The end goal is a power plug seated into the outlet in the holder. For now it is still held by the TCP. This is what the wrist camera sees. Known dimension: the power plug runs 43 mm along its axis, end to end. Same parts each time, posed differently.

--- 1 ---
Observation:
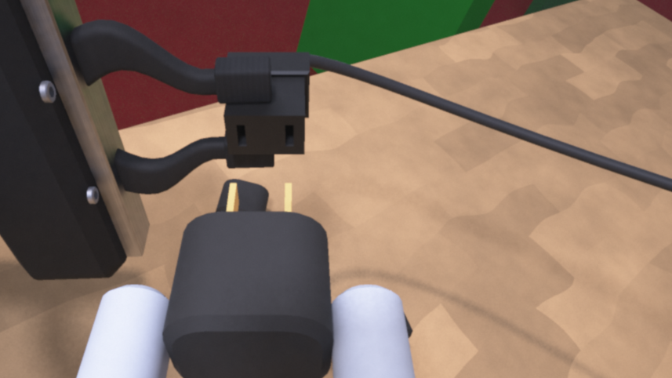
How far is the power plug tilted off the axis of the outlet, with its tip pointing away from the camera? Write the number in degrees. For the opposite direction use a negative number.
0

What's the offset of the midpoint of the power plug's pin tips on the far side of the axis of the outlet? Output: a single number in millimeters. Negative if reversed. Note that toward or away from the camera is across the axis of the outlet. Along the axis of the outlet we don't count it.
0.0

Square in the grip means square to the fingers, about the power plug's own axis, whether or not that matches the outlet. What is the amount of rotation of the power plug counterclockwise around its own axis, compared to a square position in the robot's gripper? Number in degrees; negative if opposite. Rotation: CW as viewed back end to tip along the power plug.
0

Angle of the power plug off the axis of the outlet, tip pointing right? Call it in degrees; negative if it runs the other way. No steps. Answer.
0

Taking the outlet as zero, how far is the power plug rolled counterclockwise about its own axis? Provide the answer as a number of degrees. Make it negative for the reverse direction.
0

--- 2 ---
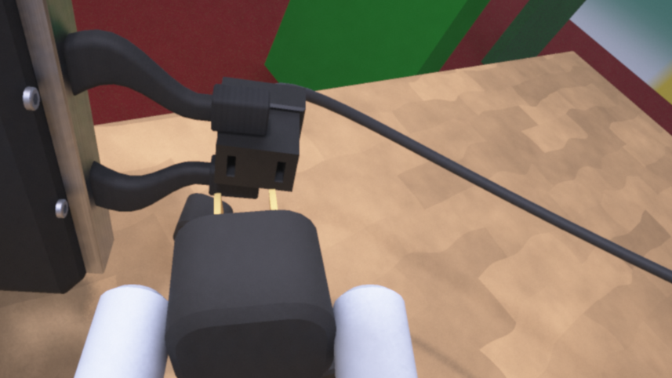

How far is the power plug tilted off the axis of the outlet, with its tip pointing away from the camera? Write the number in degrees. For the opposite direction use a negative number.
4

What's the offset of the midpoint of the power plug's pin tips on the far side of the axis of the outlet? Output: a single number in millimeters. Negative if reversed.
-0.6

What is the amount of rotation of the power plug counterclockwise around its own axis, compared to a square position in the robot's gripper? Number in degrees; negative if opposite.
0

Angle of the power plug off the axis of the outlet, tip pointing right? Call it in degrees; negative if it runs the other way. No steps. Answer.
-6

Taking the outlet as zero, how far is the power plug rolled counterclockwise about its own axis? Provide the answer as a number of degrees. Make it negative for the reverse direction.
9

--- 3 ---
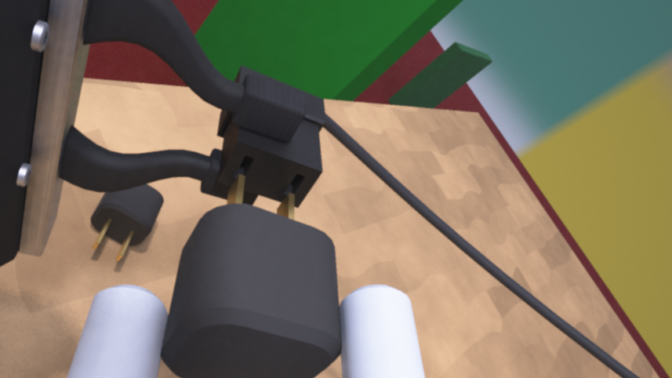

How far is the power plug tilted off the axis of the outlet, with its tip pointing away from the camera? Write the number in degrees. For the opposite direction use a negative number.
-2

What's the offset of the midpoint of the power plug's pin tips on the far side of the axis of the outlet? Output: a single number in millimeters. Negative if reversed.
3.9

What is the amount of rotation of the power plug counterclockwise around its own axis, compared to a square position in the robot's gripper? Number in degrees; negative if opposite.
-28

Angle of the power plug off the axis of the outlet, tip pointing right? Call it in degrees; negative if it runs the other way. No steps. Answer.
1

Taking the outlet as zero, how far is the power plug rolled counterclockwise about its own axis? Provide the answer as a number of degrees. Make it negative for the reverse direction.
-2

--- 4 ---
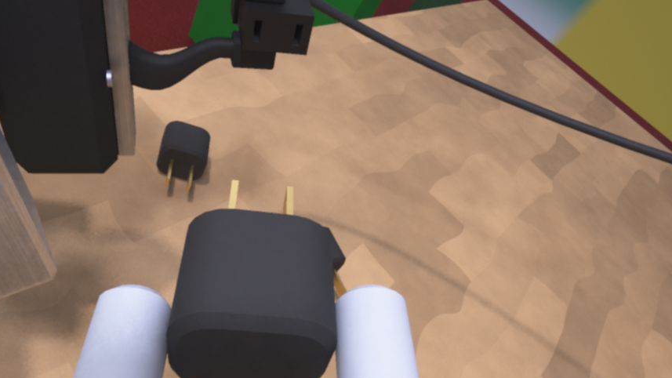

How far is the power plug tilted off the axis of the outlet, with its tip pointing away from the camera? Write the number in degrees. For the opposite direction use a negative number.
3

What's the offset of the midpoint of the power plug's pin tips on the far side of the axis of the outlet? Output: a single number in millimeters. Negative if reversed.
5.8

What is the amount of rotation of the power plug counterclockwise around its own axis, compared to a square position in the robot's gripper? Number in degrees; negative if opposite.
-9

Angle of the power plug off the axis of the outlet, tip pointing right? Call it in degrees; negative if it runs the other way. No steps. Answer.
9

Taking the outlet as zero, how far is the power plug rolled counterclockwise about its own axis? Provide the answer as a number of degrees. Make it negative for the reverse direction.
2
